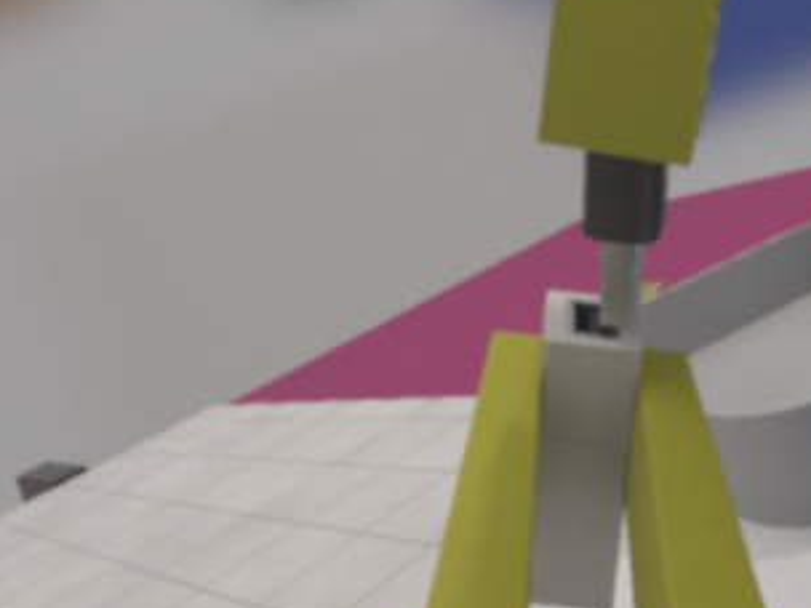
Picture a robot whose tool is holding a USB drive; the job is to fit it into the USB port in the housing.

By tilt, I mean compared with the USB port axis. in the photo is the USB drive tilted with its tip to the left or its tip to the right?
right
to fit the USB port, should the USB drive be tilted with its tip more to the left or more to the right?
left
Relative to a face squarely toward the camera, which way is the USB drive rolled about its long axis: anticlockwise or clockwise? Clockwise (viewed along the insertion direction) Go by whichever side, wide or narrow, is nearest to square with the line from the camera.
Clockwise
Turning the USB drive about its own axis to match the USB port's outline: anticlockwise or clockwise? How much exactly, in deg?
11° anticlockwise
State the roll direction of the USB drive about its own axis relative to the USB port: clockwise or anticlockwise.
Clockwise
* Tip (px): (621, 313)
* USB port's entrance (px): (591, 318)
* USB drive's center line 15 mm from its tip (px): (625, 208)
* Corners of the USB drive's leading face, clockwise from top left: (610, 297), (642, 301), (632, 330), (598, 326)
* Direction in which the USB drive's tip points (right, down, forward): [-0.02, 0.99, 0.14]
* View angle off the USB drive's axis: 70°
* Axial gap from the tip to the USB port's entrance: 1.0 mm
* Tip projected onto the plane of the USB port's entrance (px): (620, 320)
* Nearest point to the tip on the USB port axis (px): (592, 311)
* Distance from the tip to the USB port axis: 4.1 mm
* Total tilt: 3°
